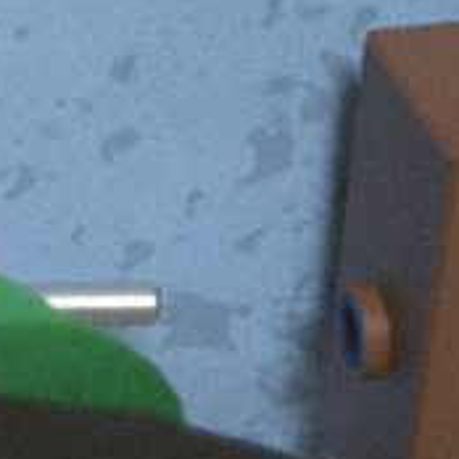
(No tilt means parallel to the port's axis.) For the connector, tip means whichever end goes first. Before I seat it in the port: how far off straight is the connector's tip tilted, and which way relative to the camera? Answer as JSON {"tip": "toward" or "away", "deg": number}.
{"tip": "toward", "deg": 6}

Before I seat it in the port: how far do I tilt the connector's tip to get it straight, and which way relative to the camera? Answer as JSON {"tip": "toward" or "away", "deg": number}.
{"tip": "away", "deg": 6}

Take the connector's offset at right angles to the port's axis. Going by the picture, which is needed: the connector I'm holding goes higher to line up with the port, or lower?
lower

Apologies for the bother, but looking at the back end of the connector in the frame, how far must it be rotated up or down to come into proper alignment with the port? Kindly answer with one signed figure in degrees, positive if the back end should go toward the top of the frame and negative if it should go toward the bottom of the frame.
-4°

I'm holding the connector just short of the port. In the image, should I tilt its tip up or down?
Up

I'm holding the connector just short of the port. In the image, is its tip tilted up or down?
Down

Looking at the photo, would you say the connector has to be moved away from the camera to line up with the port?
Yes

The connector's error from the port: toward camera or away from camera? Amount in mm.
Toward camera, 2.2 mm.
